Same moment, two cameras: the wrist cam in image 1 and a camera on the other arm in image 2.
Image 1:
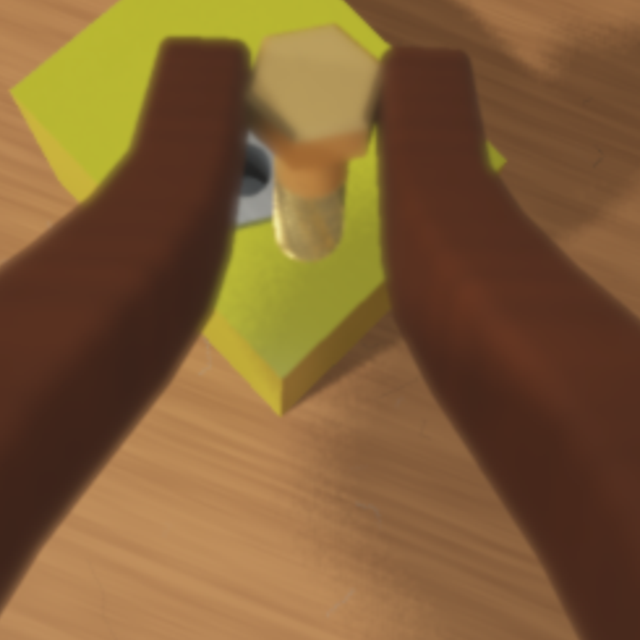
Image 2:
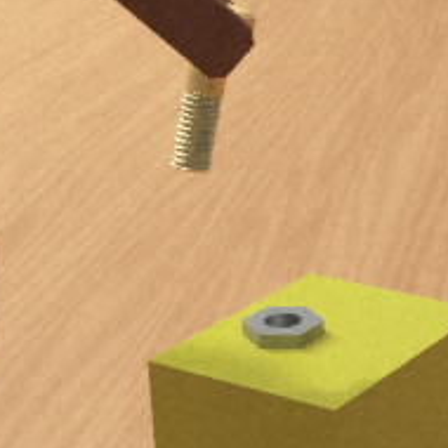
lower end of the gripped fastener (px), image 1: [308, 231]
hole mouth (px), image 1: [243, 169]
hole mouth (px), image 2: [283, 320]
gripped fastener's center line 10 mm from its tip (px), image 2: [202, 101]
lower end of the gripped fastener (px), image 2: [190, 167]
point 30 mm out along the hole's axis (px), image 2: [275, 139]
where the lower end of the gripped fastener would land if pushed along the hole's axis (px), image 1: [302, 295]

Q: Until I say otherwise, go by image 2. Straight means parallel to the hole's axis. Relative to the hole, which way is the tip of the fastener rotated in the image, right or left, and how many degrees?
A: Left, 13 degrees
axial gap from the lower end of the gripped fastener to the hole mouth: 29 mm

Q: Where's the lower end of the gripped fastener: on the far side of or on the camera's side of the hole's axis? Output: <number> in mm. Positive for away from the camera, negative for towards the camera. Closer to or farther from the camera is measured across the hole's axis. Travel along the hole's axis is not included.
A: -8

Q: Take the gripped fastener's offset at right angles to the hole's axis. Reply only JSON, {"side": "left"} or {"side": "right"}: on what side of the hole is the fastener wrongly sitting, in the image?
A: {"side": "left"}

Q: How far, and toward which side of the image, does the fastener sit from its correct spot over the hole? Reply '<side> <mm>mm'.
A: left 13mm
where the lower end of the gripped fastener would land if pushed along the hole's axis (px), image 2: [202, 345]
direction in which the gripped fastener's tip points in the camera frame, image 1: [-0.08, 0.54, 0.84]
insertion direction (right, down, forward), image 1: [-0.09, 0.33, 0.94]
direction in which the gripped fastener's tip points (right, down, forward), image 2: [-0.21, 0.93, 0.31]
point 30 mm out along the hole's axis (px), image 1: [236, 74]
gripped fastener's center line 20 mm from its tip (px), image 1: [314, 107]
